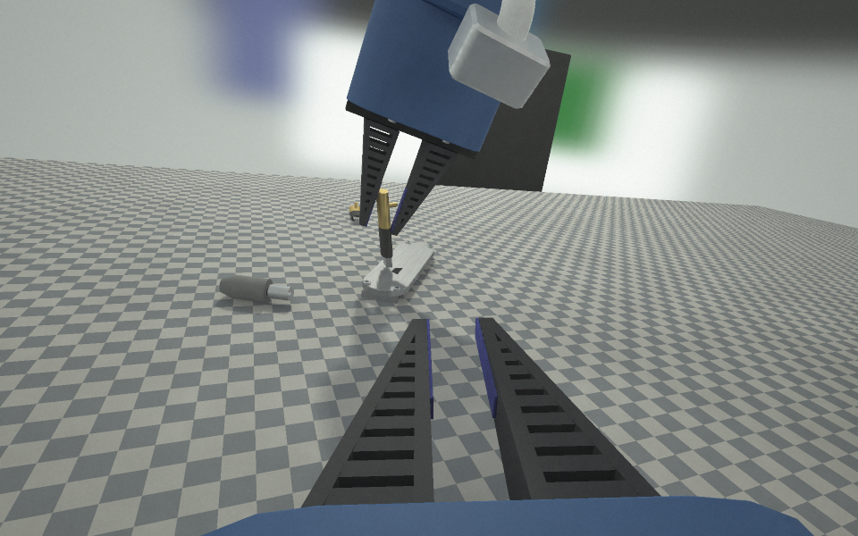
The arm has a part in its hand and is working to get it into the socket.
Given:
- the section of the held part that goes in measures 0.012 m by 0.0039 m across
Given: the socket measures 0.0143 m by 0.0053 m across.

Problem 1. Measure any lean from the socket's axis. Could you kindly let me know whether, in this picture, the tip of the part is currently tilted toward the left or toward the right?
The tip is tilted toward the right.
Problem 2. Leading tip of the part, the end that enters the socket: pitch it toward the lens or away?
Toward the lens
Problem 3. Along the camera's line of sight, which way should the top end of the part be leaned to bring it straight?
Away from the camera
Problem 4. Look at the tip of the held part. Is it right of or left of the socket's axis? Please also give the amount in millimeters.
6.8 mm left
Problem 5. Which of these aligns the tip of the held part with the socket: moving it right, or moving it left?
Right
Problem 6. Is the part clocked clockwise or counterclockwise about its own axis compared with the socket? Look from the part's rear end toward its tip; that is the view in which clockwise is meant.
Counterclockwise
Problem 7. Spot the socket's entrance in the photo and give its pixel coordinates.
(396, 270)
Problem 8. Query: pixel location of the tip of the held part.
(387, 264)
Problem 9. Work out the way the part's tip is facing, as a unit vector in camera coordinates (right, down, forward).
[0.03, 0.91, 0.42]
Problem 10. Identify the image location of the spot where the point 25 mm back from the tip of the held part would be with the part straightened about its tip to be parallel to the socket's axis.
(390, 230)
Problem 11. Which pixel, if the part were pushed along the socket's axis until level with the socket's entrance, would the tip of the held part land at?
(387, 268)
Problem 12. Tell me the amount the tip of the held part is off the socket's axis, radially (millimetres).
7.2
